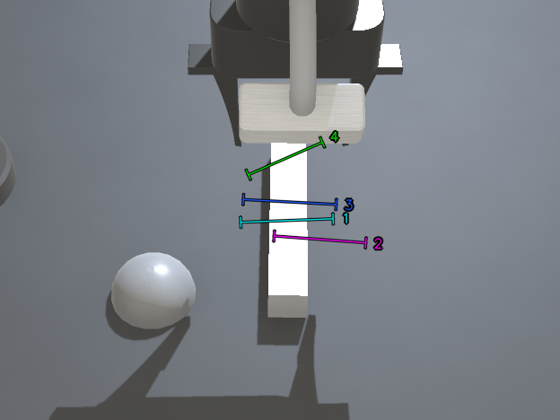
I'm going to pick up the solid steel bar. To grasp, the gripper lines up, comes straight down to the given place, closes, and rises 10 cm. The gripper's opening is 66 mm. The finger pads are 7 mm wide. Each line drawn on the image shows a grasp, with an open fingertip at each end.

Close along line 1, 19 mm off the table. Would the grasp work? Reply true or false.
true
